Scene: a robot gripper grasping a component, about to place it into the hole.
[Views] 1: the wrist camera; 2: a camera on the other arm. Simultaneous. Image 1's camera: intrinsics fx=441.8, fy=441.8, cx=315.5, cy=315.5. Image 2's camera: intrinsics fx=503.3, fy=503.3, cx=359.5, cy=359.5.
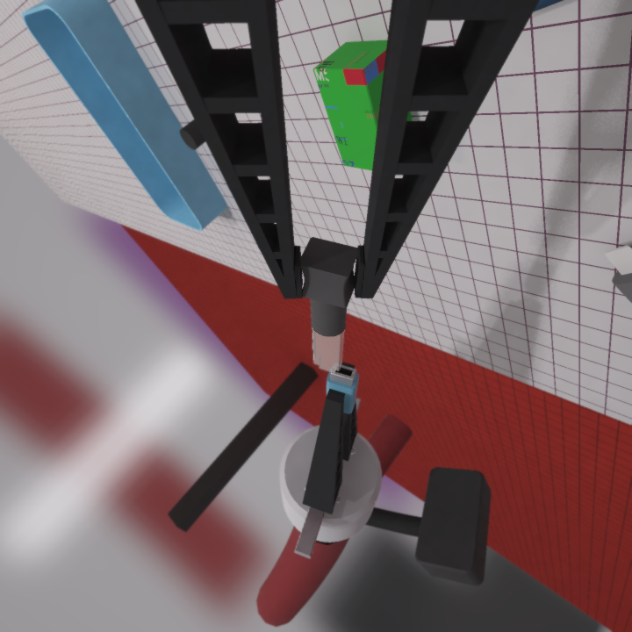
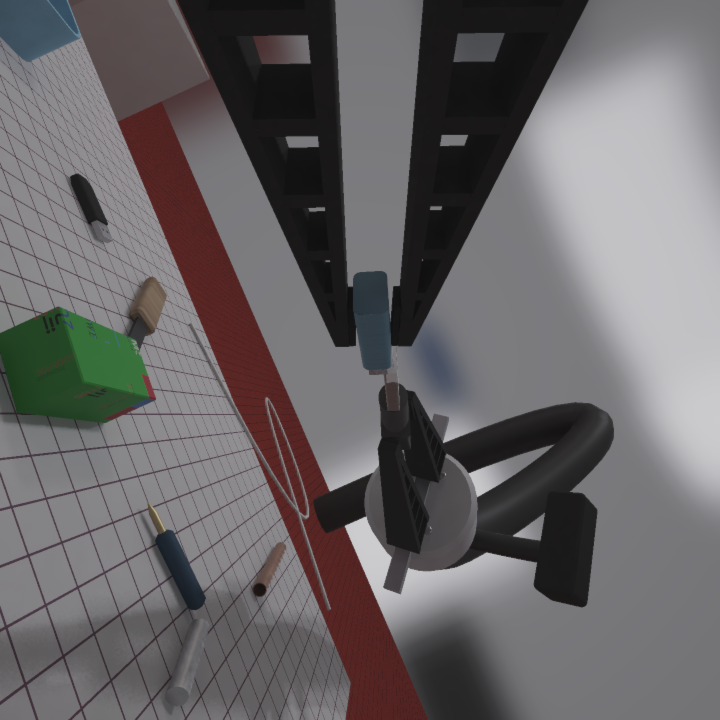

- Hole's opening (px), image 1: [343, 371]
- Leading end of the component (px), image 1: [327, 368]
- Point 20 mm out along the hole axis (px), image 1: [345, 347]
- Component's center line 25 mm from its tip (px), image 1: [328, 338]
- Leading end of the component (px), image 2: [389, 349]
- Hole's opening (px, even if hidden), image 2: [378, 360]
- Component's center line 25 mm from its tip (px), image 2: [392, 384]
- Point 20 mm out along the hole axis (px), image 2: [381, 389]
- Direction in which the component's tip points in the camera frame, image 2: [-0.10, -0.50, -0.86]
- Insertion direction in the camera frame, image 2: [-0.09, -0.50, -0.86]
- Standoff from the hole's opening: 4.4 mm
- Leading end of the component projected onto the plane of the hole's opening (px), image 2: [388, 342]
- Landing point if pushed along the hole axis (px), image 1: [327, 373]

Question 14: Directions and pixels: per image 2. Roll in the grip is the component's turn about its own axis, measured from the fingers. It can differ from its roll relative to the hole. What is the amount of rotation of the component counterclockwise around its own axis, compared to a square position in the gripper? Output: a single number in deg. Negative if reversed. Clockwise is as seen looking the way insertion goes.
-19

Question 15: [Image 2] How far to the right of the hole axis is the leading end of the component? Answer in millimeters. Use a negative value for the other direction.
3.7

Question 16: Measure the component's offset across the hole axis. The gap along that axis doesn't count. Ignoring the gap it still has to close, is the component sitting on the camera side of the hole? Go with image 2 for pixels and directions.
No

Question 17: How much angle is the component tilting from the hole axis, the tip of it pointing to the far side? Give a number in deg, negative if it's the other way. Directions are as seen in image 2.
0
